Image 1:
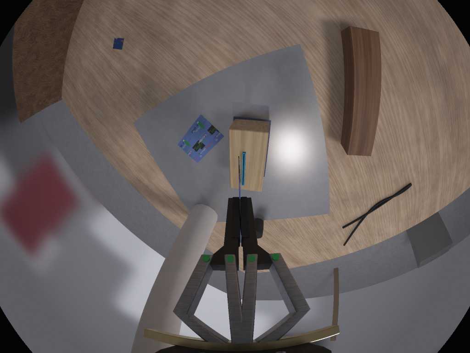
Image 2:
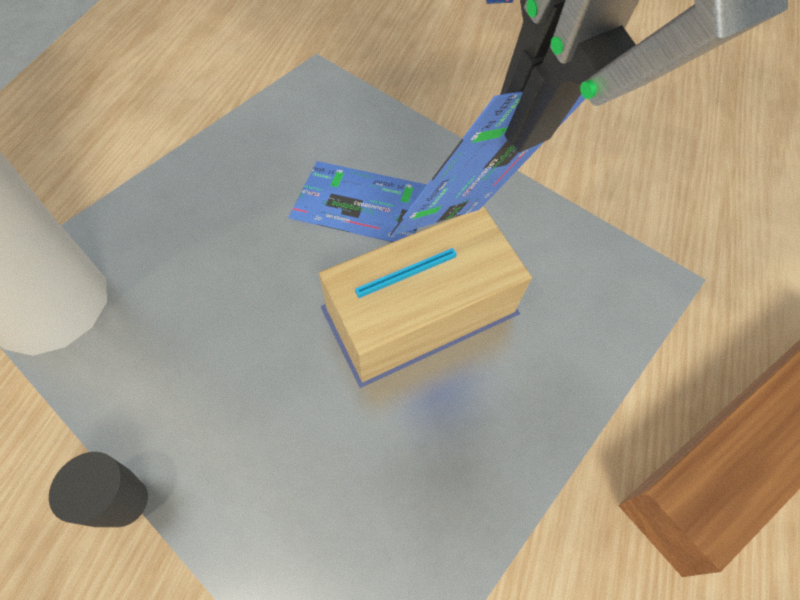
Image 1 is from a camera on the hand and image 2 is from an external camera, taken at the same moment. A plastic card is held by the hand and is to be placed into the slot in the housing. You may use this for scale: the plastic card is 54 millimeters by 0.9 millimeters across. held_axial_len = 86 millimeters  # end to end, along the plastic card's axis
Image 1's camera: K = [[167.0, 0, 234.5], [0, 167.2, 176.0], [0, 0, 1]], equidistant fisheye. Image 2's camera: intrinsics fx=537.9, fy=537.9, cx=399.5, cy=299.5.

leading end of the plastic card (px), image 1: (239, 177)
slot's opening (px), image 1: (243, 170)
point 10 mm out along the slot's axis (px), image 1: (242, 174)
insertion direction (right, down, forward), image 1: [0.20, -0.60, 0.77]
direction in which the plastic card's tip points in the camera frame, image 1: [0.01, -0.32, 0.95]
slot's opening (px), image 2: (406, 270)
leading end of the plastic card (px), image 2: (436, 221)
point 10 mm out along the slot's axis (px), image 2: (407, 261)
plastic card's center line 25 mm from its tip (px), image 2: (463, 191)
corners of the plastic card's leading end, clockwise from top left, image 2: (392, 233), (475, 209), (476, 210), (393, 235)
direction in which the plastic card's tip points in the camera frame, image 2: [-0.39, 0.40, 0.83]
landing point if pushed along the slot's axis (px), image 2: (430, 260)
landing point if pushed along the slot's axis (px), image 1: (243, 162)

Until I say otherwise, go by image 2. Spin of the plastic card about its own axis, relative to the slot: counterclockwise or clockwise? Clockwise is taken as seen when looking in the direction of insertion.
counterclockwise

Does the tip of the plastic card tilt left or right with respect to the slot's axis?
left

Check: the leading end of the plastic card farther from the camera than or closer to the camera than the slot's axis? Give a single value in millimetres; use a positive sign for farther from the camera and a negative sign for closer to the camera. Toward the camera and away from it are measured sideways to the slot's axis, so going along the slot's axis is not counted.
7.6

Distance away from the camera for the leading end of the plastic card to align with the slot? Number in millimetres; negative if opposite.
-7.6

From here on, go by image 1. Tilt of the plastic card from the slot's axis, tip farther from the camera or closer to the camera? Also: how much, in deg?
21 degrees farther

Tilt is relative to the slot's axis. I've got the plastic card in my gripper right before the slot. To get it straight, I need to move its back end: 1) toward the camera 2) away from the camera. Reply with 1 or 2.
2

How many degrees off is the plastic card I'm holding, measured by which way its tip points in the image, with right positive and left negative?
-6°

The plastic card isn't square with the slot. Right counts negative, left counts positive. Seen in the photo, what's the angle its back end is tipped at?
-6°
